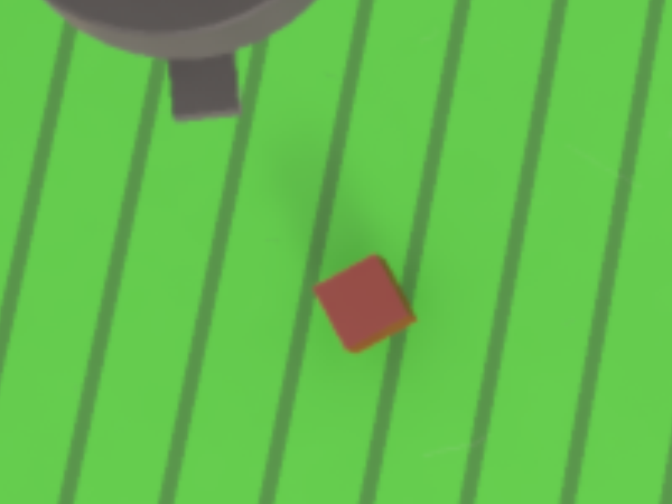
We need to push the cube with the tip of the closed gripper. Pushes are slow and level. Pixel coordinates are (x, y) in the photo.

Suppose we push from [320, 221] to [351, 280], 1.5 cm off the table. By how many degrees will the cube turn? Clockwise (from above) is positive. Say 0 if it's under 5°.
0
